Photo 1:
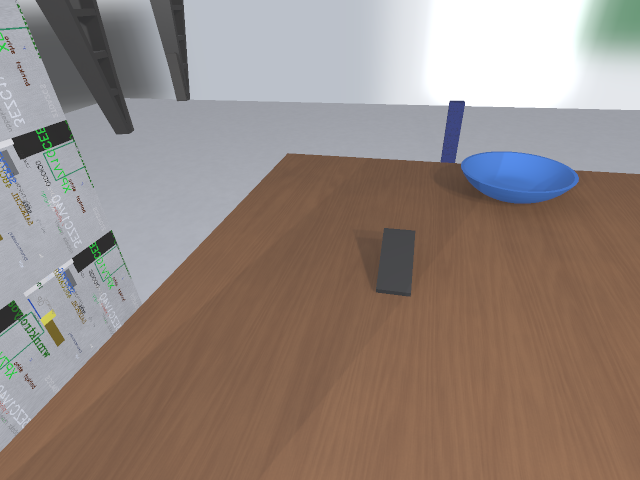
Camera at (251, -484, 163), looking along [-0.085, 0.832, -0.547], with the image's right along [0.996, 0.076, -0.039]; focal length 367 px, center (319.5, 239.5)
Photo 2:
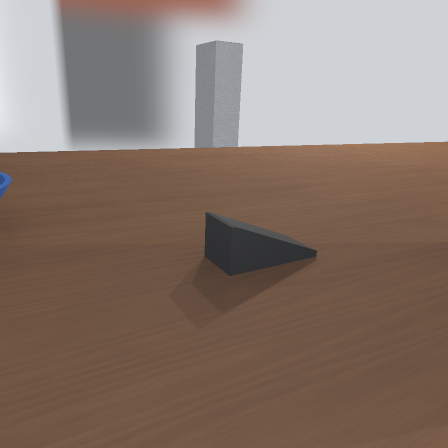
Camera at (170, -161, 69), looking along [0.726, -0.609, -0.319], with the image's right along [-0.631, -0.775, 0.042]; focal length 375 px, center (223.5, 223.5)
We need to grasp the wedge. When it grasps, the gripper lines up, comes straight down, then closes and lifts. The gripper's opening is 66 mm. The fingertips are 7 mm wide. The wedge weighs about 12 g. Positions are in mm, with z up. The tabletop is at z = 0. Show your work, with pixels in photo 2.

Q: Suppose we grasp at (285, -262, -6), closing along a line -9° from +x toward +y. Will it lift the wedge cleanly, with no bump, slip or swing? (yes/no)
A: Open fingertips: (198, 248) and (275, 310)
Their height above the table: -6 mm
Way in: a finger hits the table at (270, 300).
Answer: no
